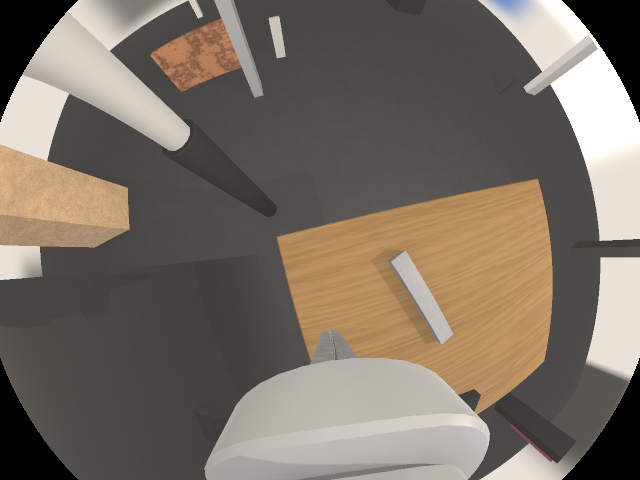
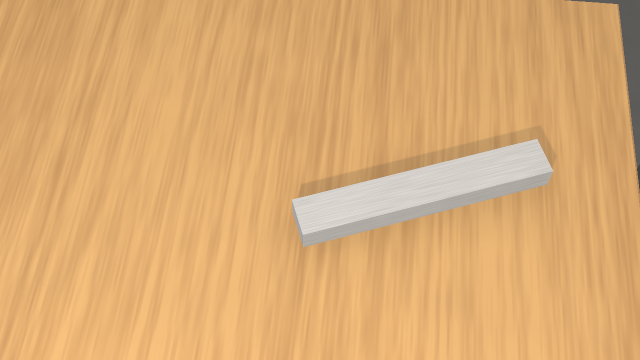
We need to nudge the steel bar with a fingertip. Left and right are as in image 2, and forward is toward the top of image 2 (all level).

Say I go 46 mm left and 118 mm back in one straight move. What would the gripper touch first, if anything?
Nothing
